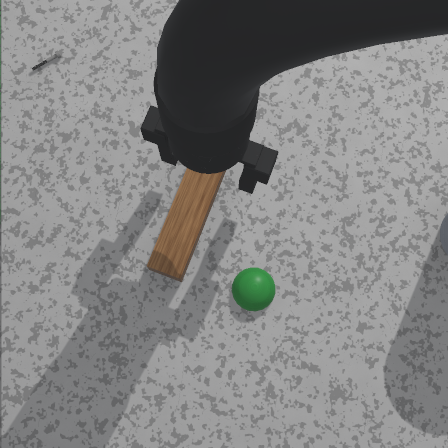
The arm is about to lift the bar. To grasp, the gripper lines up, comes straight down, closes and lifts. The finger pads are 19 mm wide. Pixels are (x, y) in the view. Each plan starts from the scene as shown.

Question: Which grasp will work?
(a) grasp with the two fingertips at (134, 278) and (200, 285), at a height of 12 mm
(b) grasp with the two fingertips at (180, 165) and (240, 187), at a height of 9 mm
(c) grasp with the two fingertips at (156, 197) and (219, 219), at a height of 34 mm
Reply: (b)

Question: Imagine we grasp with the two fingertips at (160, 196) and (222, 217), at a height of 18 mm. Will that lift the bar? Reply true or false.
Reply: true

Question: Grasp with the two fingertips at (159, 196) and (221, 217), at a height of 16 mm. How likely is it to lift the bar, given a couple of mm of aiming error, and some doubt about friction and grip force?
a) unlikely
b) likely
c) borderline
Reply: b

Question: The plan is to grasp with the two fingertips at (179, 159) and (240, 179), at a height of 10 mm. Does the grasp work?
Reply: Yes

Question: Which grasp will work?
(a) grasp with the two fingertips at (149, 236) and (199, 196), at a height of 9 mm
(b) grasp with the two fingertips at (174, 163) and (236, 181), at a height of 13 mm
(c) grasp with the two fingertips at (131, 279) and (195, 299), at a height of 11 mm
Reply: (b)

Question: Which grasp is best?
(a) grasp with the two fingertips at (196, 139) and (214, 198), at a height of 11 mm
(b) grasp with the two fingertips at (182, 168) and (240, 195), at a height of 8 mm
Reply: (b)
